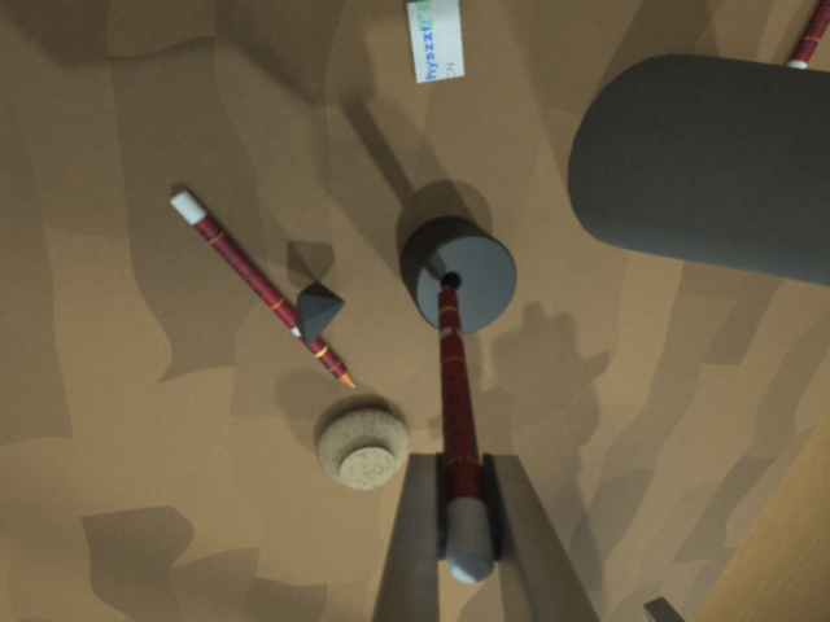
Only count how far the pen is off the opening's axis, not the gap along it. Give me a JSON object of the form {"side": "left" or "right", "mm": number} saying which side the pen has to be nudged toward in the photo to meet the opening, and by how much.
{"side": "right", "mm": 2.8}
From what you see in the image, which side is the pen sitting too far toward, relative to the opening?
The left
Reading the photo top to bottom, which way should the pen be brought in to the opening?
Toward the top
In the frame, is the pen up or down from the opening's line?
It's down from the line in the frame.
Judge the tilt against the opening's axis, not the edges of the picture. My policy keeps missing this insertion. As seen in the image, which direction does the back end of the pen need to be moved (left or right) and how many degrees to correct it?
Right, 14.6 degrees
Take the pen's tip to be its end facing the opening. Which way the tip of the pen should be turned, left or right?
It should be turned to the left.
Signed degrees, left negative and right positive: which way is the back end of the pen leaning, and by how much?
-14.6°
